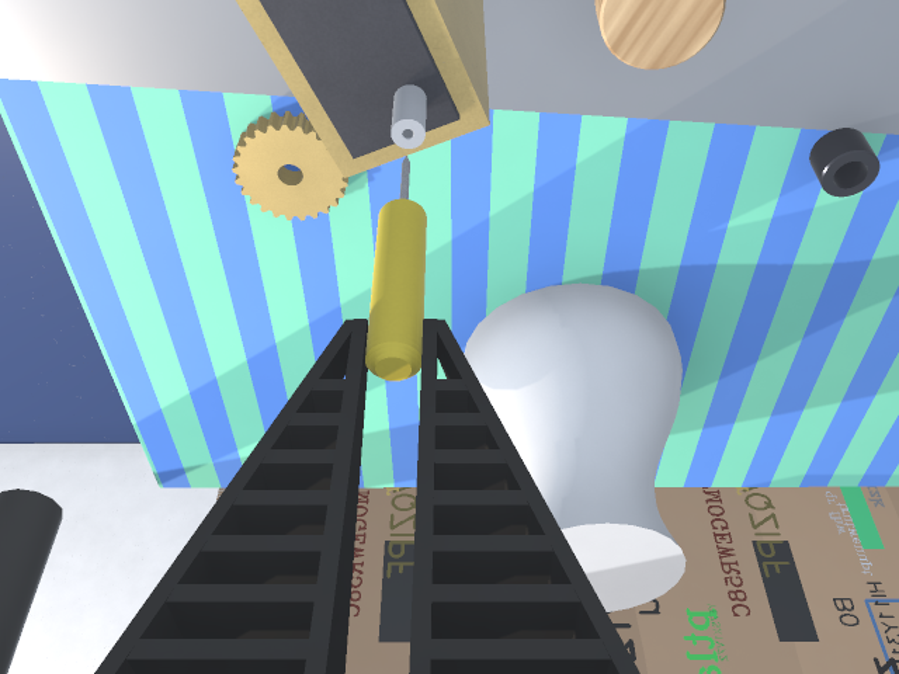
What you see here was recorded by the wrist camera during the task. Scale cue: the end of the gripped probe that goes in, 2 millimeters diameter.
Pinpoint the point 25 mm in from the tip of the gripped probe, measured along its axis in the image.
(402, 220)
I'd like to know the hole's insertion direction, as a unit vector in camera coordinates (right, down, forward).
[0.00, -0.72, 0.70]
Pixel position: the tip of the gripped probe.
(406, 156)
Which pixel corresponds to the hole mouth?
(408, 134)
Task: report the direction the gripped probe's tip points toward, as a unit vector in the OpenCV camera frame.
[0.00, -0.72, 0.69]
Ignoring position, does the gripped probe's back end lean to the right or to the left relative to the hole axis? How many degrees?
0°
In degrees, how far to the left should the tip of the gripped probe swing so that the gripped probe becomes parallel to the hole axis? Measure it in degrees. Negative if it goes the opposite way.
0
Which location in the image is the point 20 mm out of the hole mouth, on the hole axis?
(405, 181)
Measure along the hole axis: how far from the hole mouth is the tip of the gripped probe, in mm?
9.6 mm
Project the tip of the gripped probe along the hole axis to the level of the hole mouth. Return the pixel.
(408, 134)
